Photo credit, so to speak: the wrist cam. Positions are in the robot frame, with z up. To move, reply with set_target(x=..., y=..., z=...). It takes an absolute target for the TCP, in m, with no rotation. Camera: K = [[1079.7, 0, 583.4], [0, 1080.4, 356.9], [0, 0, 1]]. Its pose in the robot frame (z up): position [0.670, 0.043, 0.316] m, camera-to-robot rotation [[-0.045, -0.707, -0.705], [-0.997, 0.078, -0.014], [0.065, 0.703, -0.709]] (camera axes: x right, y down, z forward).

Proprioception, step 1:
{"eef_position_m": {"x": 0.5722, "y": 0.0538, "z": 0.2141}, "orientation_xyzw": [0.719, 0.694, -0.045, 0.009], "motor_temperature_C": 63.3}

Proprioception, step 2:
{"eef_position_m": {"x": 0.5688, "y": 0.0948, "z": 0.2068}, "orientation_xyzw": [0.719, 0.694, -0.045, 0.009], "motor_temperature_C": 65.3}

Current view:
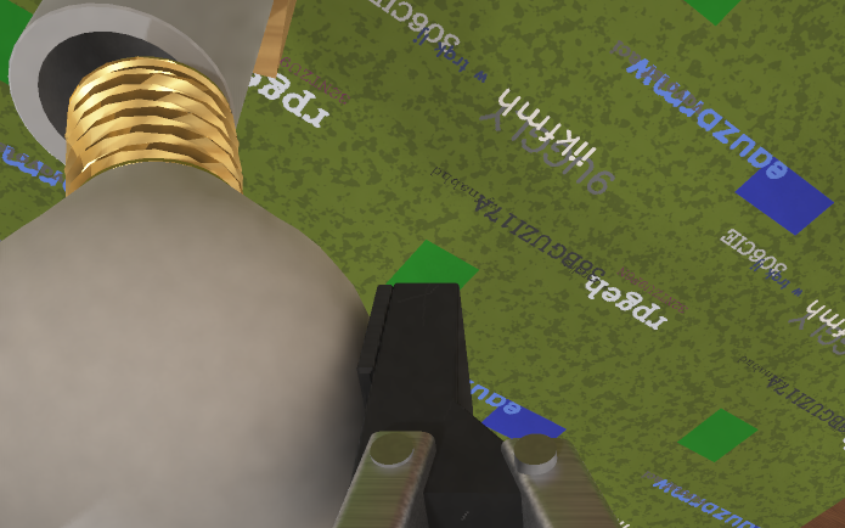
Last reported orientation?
[0.719, 0.694, -0.045, 0.009]
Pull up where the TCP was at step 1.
{"x": 0.5722, "y": 0.0538, "z": 0.2141}
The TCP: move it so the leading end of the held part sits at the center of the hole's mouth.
set_target(x=0.5692, y=0.1003, z=0.2027)
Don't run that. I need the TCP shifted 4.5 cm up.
set_target(x=0.5688, y=0.0948, z=0.2518)
